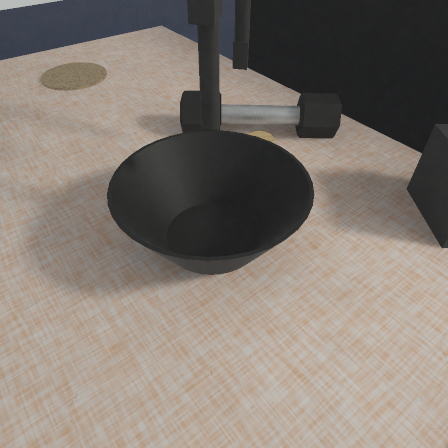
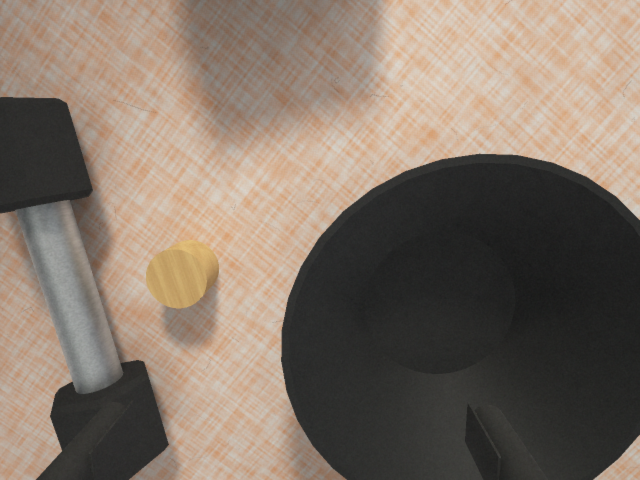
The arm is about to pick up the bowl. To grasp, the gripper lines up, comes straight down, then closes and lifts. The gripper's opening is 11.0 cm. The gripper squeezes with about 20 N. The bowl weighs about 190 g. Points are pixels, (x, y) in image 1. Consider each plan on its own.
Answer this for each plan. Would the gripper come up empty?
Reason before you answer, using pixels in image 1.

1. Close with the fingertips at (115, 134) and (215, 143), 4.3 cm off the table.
Way in: clear.
Between the pads: nothing. They close 0.4 cm to the side of it.
Answer: Yes

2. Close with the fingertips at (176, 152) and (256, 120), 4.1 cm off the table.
Way in: a finger hits the bowl at (176, 134).
Answer: Yes
